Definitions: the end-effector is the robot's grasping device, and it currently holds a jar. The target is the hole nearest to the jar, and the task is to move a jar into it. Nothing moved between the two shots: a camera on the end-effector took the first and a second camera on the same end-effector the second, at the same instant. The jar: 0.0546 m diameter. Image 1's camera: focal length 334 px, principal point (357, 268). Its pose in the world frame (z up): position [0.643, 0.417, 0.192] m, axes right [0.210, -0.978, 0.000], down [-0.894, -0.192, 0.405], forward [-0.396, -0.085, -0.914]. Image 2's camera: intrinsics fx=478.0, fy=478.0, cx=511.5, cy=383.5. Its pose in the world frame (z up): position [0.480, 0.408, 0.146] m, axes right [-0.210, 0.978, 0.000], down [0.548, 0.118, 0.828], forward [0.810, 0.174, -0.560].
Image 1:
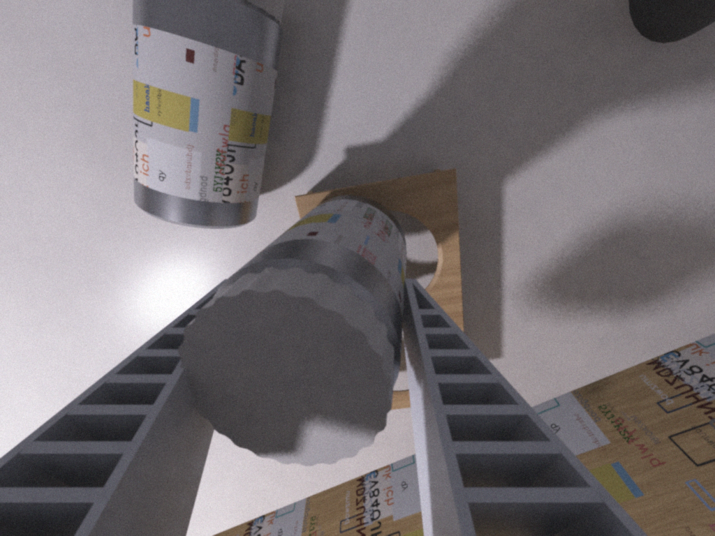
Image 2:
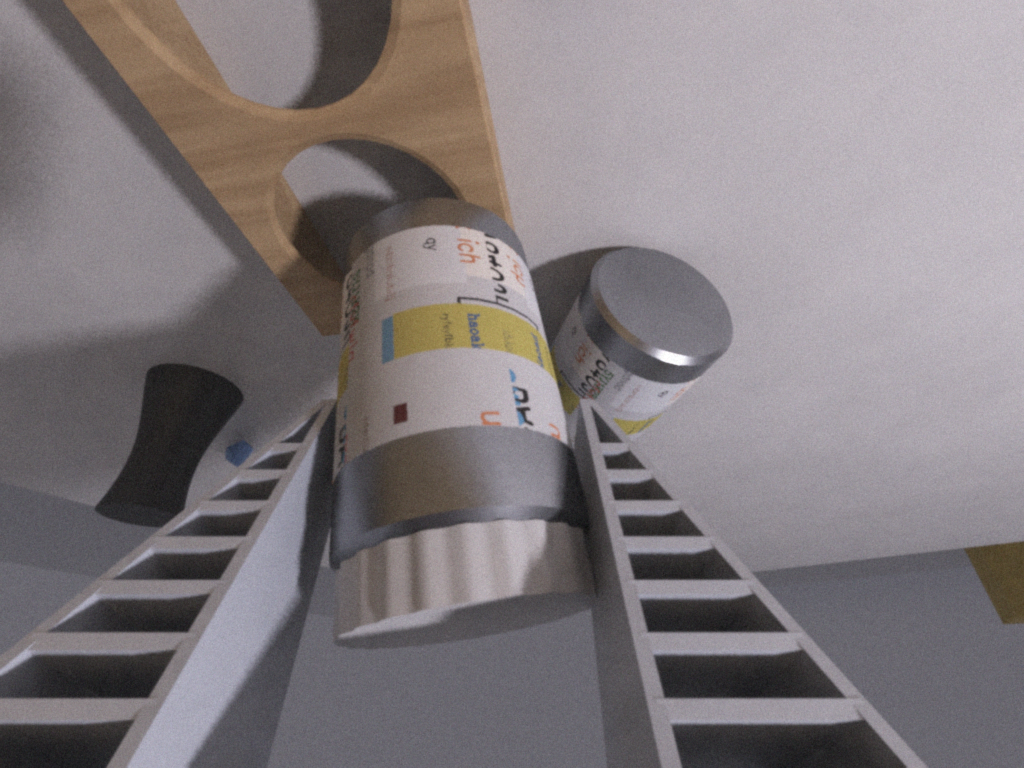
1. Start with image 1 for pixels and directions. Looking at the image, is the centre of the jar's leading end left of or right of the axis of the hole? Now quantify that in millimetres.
16.8 mm left
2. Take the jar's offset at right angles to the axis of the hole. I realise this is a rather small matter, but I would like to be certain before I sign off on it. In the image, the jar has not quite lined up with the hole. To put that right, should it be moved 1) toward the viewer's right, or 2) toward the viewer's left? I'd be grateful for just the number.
1
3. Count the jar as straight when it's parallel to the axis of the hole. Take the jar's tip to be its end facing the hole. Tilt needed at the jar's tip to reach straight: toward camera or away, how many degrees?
Toward, 2°
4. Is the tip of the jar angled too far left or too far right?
Too far right
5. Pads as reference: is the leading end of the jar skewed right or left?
Right
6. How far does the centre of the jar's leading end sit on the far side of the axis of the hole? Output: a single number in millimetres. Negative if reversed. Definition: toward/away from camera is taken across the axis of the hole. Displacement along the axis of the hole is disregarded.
-11.7
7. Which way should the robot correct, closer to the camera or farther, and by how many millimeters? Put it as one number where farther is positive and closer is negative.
+11.7 mm
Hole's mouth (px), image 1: (386, 262)
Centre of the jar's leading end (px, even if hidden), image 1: (352, 248)
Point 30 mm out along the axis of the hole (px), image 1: (391, 288)
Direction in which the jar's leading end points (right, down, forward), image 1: [0.15, -0.38, 0.91]
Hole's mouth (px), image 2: (375, 233)
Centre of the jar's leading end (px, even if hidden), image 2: (438, 271)
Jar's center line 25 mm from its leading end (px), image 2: (444, 333)
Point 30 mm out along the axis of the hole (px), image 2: (357, 307)
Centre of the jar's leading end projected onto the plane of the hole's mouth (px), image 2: (439, 259)
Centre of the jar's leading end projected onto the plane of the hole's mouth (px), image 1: (352, 244)
